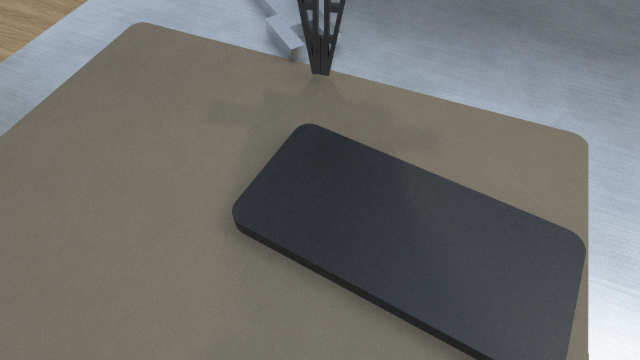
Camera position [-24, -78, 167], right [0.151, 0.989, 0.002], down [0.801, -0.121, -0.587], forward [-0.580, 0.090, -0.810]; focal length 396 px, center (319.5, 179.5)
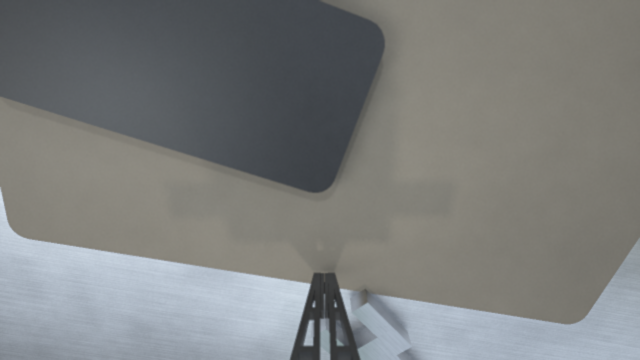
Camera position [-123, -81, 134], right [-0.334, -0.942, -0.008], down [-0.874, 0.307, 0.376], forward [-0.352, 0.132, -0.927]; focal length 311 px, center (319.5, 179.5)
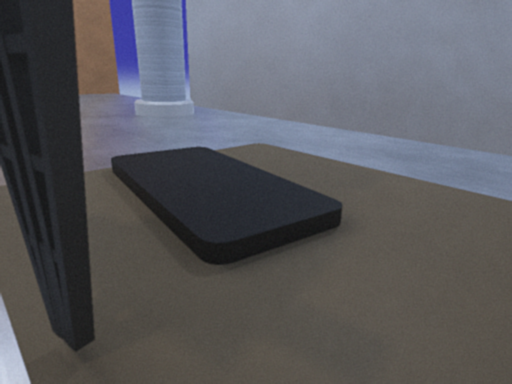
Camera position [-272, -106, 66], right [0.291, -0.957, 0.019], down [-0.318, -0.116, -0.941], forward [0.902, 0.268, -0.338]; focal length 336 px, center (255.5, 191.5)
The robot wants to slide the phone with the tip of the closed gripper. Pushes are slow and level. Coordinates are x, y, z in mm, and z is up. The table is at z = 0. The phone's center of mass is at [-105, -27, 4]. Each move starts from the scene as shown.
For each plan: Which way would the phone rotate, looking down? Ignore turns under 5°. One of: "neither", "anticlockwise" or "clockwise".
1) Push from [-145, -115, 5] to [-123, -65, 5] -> neither
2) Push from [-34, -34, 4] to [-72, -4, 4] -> anticlockwise
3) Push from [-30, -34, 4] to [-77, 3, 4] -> anticlockwise
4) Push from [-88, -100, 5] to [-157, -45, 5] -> clockwise
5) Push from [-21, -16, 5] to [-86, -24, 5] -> anticlockwise
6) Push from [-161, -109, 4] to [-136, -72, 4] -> neither
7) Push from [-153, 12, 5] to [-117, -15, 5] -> neither
